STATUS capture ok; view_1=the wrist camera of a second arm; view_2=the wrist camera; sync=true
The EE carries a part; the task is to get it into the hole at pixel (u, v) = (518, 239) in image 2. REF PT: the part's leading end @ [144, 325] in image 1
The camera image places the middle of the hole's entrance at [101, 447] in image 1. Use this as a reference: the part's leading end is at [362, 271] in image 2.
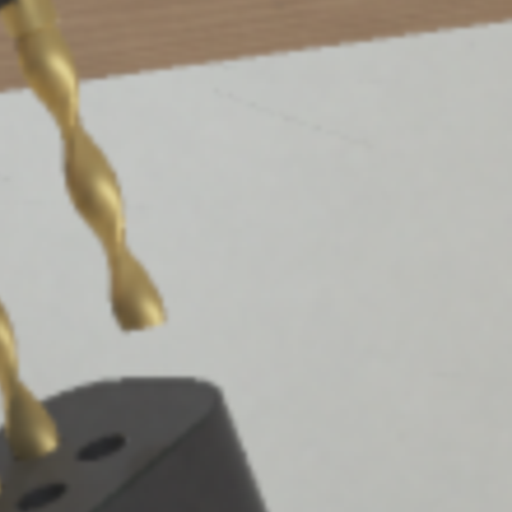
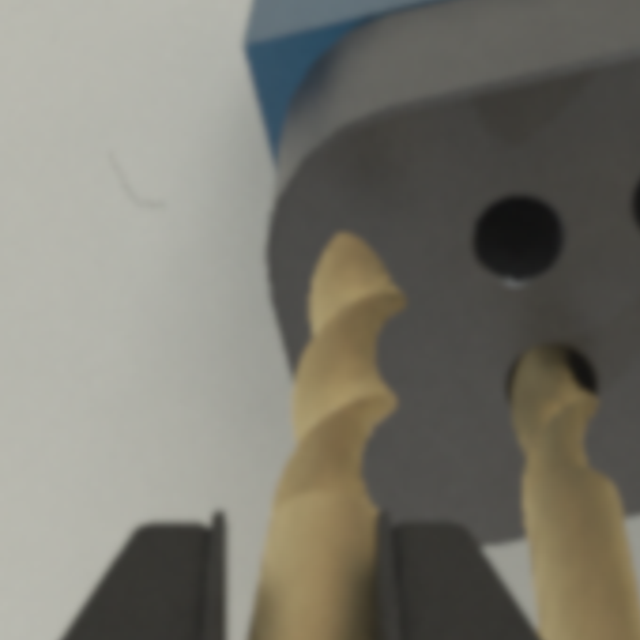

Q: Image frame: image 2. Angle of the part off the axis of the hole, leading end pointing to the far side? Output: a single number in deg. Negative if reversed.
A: -2
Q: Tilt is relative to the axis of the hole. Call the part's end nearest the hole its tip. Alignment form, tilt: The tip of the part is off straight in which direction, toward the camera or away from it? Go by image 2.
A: The tip is off straight by 2° toward the camera.
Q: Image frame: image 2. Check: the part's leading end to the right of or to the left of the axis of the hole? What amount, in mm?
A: left, 11 mm
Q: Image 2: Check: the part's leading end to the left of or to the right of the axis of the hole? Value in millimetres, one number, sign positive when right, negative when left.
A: -11
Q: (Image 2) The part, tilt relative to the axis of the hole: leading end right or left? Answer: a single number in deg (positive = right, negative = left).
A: 3
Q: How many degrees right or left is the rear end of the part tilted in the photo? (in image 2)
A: 3° left.
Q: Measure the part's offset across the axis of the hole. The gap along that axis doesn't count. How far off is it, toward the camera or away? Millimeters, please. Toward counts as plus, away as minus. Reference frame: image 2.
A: +2 mm
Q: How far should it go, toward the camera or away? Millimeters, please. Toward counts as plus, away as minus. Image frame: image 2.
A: -2 mm
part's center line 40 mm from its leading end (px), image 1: [29, 16]
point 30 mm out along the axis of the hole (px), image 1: [11, 228]
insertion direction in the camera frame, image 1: [0.32, 0.86, 0.40]
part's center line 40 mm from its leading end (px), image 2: [323, 554]
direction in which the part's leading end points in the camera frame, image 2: [0.07, -0.45, 0.89]
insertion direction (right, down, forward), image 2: [0.03, -0.41, 0.91]
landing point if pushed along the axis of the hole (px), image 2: [364, 218]
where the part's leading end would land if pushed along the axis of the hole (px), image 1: [175, 406]
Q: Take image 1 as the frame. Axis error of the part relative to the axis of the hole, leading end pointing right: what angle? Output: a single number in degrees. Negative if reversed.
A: -1
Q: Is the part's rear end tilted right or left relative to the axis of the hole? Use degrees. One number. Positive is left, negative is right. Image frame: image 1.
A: -1
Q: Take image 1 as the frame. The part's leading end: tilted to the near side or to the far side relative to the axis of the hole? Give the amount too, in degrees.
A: near side, 3°
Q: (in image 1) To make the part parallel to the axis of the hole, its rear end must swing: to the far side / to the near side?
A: near side
